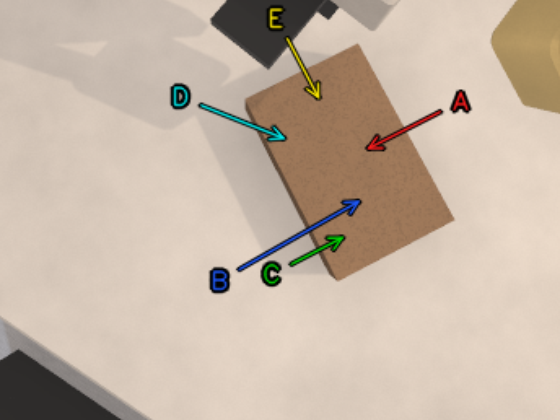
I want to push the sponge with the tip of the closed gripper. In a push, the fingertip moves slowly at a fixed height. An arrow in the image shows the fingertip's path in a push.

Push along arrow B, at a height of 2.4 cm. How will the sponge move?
It slides, and turns counterclockwise by about 25° (seen from above).
